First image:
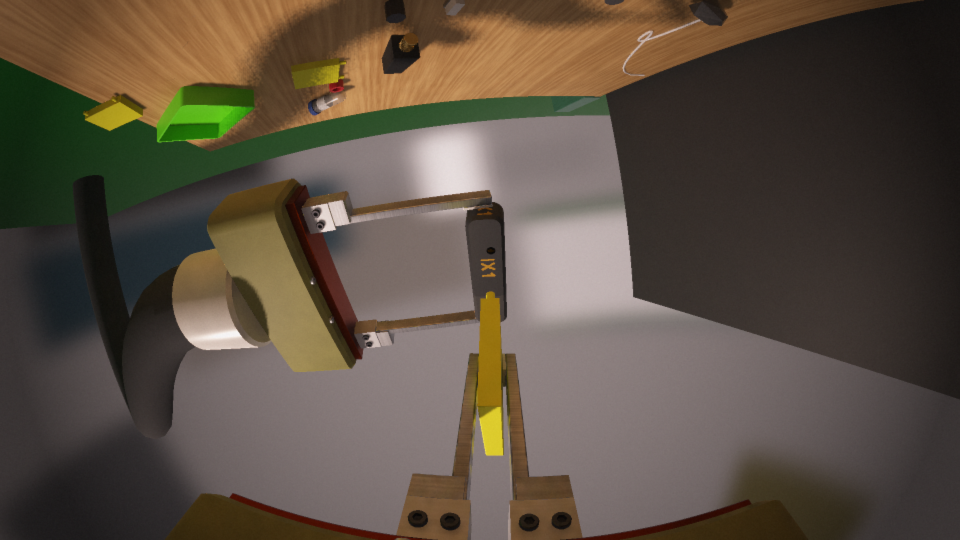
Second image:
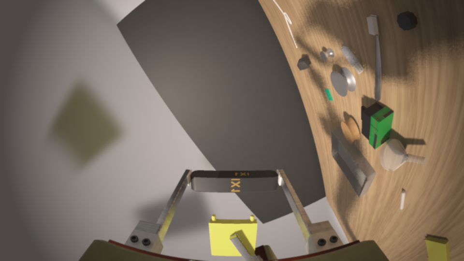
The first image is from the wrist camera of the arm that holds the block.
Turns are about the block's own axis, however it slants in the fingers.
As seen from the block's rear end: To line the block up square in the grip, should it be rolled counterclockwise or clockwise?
Clockwise
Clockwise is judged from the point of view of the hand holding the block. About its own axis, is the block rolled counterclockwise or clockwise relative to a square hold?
Counterclockwise
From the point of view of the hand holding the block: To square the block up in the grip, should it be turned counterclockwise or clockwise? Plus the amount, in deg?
3° clockwise
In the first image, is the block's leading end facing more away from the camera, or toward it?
Away
